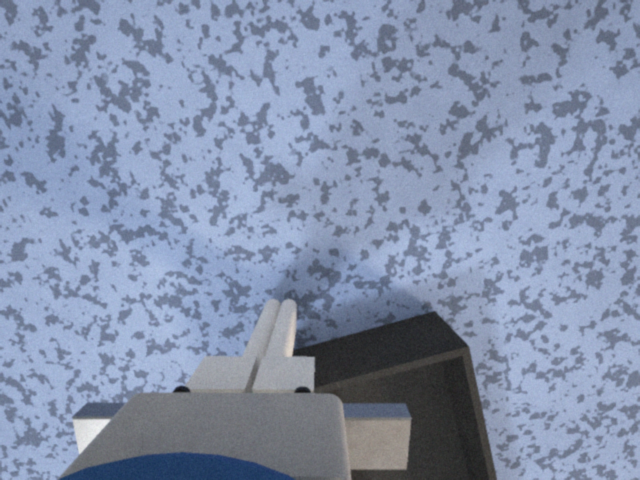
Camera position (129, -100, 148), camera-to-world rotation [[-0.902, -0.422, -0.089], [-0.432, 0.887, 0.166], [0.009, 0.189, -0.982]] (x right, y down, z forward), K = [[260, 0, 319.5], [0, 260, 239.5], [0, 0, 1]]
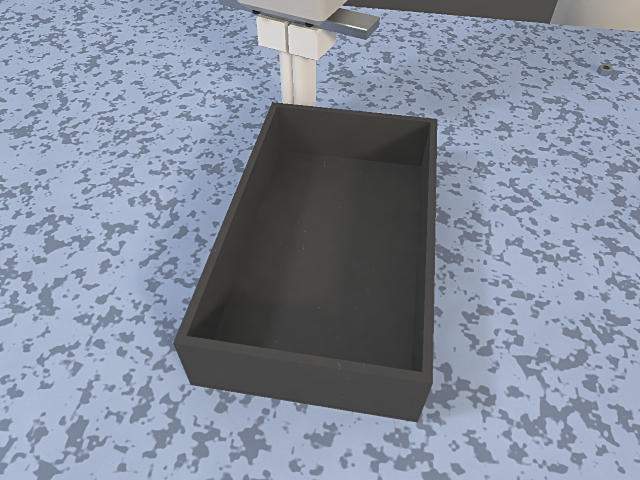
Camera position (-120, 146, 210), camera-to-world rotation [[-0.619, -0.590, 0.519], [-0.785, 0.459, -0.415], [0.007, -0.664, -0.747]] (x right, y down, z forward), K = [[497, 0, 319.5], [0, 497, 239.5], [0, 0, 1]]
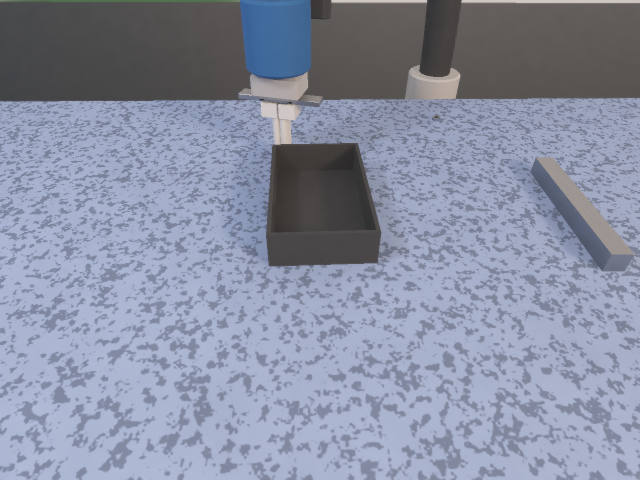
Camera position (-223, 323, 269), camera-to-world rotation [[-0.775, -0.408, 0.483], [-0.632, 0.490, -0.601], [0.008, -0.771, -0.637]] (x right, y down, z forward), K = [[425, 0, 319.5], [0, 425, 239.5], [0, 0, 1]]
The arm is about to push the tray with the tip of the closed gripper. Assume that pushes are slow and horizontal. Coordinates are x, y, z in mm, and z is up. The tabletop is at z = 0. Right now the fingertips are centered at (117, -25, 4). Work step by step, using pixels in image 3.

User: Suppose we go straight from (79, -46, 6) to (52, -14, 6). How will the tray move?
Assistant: Center of mass: (318, 201)
Path: (316, 160) to (317, 177)
The line of the push goes through the center of mass.
That leaves almost no lever to turn it.
Answer: It slides along with almost no turn.
